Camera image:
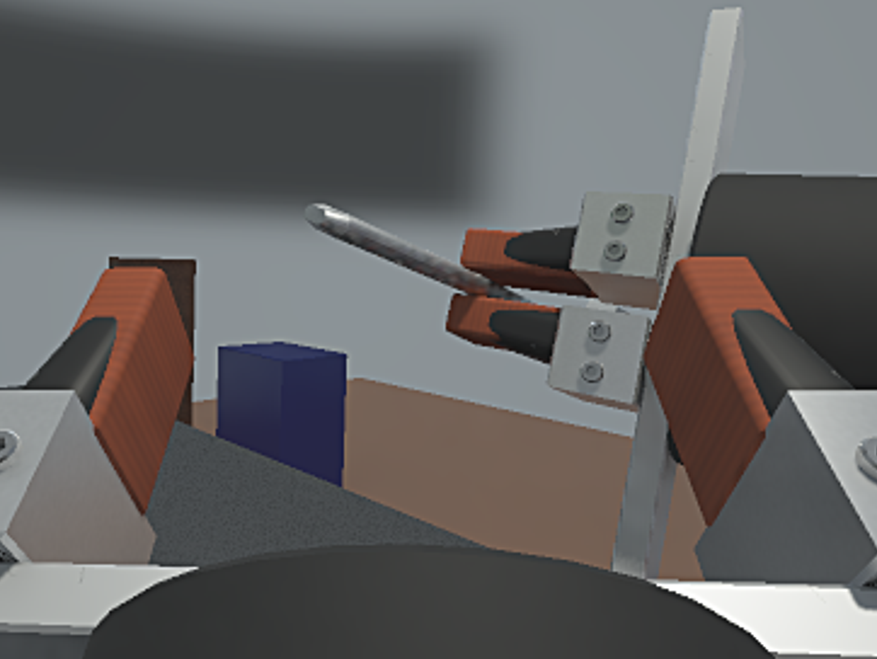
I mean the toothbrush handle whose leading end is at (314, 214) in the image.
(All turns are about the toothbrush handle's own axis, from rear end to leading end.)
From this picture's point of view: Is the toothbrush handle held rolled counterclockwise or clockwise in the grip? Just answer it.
clockwise
